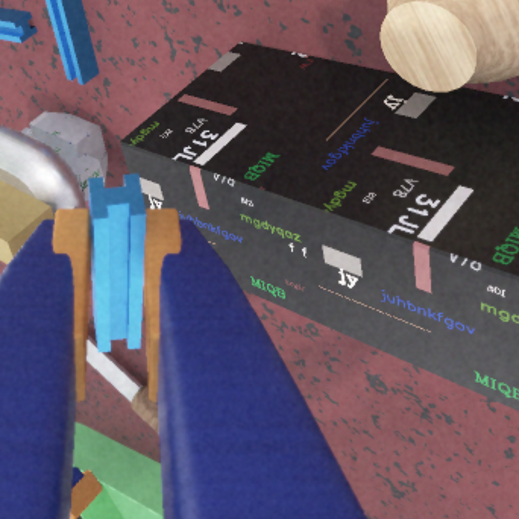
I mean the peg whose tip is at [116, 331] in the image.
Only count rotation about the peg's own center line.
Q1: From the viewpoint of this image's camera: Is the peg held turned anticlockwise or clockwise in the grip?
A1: Anticlockwise
